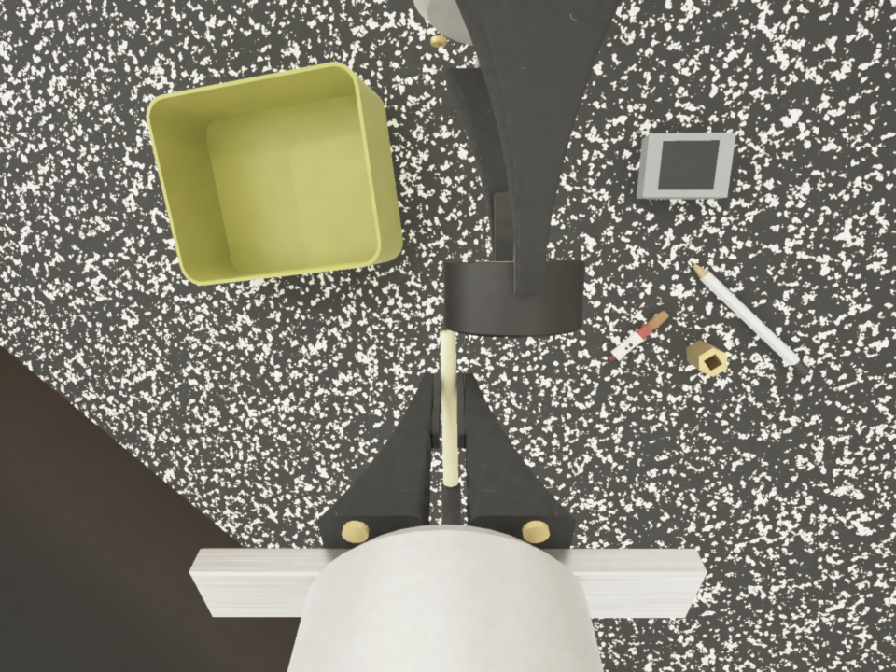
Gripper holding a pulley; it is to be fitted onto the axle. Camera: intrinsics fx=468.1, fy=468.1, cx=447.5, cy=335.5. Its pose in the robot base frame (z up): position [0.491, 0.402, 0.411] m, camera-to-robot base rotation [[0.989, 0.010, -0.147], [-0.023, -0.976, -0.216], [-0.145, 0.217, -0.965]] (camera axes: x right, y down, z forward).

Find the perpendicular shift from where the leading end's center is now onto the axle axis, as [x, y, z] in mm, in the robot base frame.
[-21.8, -0.3, -9.9]

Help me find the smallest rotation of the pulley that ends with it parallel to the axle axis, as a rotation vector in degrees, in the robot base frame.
[1, 0, 0]

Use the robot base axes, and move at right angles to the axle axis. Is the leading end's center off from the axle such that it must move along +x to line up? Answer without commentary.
No

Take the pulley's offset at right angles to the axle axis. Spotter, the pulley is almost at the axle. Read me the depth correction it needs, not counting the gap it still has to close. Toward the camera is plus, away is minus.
-11.7 mm

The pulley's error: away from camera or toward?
Toward the camera.

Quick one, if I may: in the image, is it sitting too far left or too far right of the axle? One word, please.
right

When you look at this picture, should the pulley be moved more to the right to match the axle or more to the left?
left

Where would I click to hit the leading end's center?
(512, 326)

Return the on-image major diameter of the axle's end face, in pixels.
16

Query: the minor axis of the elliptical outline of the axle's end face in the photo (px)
3

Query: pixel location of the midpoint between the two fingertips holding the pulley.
(513, 286)

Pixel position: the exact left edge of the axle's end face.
(440, 332)

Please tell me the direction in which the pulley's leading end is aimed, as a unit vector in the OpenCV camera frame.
[0.02, 0.99, 0.17]

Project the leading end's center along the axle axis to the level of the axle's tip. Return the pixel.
(512, 338)

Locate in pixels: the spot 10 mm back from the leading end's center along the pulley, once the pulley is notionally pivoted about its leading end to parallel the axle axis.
(512, 294)
